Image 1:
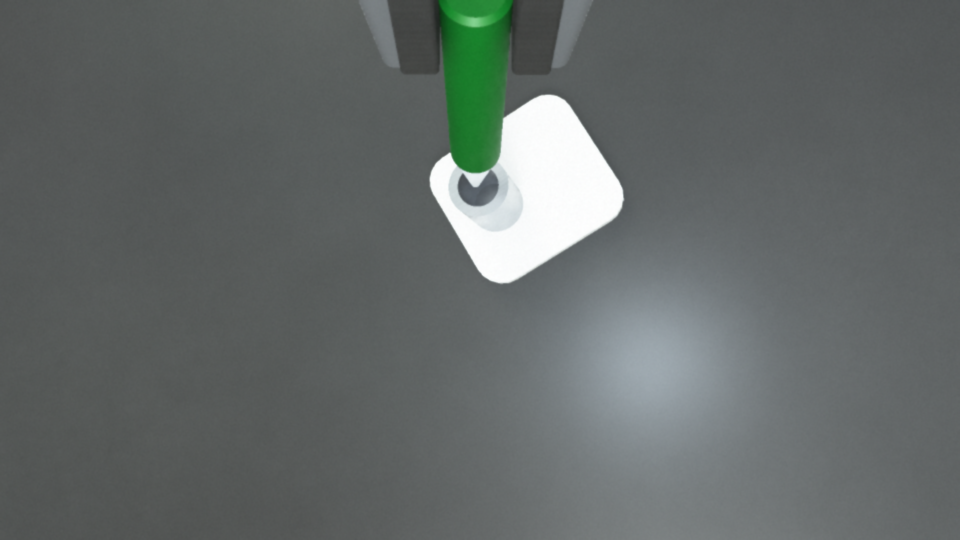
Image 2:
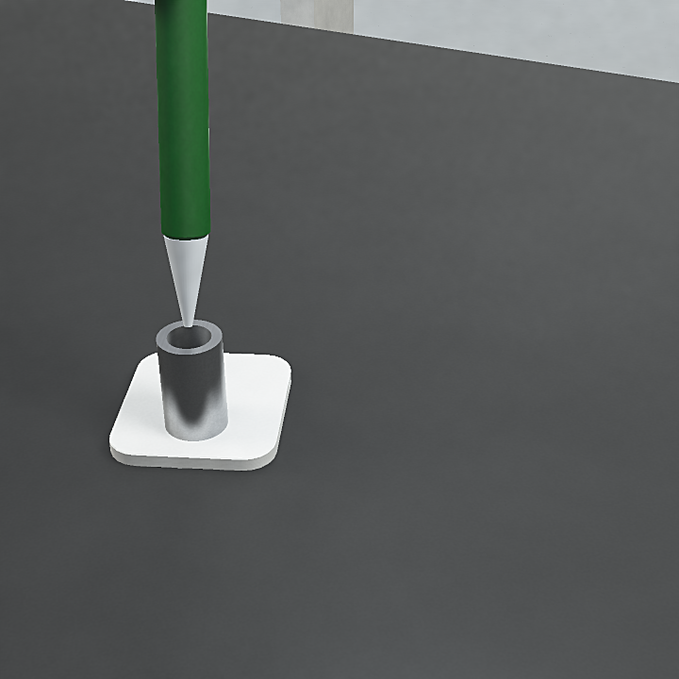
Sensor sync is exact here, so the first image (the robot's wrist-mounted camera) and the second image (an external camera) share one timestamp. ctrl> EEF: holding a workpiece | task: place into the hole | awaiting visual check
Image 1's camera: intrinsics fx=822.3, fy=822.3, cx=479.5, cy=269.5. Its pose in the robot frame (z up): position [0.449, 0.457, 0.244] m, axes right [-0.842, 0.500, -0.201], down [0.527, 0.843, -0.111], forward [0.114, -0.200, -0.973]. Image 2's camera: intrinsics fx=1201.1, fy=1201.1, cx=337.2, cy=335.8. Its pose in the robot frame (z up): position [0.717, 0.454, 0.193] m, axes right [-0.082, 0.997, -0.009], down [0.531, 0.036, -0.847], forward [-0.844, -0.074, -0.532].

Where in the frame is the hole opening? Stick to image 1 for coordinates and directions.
x=478, y=185
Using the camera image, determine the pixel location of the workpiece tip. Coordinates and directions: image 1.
x=475, y=183
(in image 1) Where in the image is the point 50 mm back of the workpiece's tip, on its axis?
x=475, y=104
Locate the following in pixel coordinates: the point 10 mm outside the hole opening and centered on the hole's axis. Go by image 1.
x=470, y=177
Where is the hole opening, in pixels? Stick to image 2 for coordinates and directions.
x=189, y=336
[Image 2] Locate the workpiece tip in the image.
x=188, y=325
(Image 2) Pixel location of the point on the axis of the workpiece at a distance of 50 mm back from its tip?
x=183, y=127
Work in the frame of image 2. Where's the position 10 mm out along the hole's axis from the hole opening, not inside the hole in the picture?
x=186, y=302
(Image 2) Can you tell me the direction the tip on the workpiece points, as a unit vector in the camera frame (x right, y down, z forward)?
[-0.02, 0.95, 0.32]
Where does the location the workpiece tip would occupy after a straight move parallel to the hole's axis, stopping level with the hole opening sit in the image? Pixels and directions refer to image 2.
x=189, y=336
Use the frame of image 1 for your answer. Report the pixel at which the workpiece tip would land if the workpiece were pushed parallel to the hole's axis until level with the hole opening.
x=478, y=185
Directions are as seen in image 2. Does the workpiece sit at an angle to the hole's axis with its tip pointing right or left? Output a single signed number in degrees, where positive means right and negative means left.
-4
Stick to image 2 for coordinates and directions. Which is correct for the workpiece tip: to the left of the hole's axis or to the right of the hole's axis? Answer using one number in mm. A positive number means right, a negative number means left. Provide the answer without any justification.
0
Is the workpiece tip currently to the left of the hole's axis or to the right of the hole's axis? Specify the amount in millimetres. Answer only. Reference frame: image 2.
0 mm
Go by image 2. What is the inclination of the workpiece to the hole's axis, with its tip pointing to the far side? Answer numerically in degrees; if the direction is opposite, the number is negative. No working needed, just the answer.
-13
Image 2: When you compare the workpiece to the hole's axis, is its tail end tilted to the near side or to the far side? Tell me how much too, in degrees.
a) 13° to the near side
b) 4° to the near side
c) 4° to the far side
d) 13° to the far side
d
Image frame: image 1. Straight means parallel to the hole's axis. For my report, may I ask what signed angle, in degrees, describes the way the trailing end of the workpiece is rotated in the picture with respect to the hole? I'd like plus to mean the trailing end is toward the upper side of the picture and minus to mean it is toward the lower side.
+6°
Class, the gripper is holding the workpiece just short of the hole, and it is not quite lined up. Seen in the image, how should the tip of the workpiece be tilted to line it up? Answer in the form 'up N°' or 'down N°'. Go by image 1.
up 6°
